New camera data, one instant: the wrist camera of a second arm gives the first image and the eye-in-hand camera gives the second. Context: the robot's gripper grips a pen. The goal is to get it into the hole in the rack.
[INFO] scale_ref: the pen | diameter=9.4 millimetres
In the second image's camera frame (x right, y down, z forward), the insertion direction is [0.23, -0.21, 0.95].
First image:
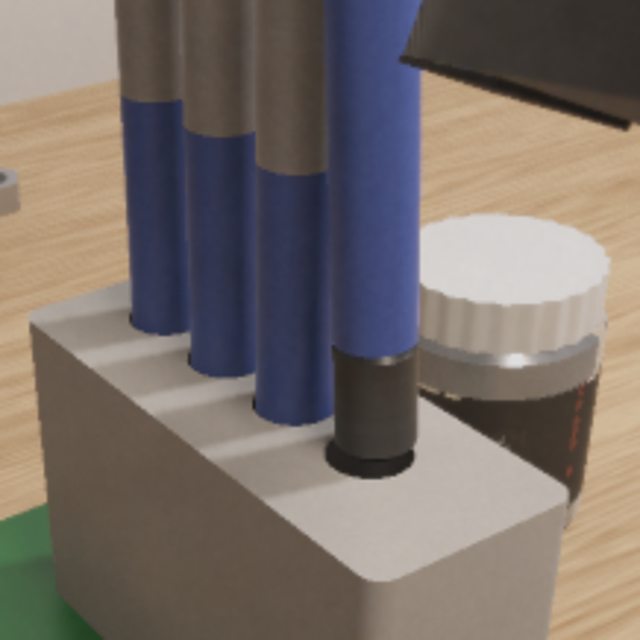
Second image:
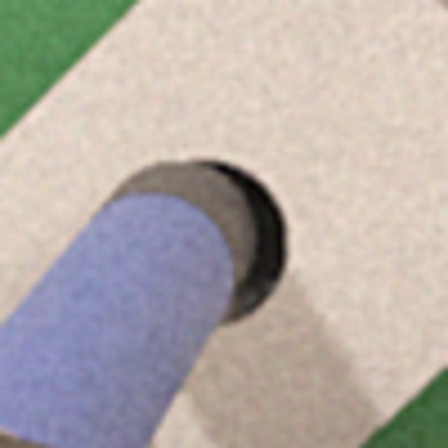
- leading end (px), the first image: [375, 445]
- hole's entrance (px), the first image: [369, 454]
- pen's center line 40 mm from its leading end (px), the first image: [373, 102]
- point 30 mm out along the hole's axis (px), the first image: [381, 208]
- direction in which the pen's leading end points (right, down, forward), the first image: [0.09, 0.82, 0.57]
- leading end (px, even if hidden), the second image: [178, 235]
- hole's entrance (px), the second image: [203, 244]
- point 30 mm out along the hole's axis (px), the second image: [151, 310]
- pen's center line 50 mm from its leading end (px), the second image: [58, 408]
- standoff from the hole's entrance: 0.4 mm
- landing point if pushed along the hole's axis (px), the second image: [178, 234]
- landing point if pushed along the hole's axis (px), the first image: [375, 447]
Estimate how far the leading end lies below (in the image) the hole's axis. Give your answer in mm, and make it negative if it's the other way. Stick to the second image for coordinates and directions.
-0.6
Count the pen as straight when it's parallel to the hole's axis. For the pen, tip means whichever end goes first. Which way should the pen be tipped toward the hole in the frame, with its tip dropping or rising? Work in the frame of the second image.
dropping
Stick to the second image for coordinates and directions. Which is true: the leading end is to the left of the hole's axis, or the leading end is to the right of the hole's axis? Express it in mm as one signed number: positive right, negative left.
-1.5
